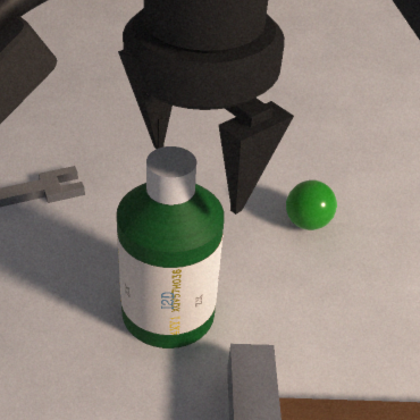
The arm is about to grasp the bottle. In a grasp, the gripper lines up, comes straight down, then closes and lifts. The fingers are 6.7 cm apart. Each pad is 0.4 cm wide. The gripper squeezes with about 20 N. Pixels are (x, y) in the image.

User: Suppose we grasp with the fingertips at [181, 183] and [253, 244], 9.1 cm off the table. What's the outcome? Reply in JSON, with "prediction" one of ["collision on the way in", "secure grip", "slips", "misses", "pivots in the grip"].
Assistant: {"prediction": "collision on the way in"}
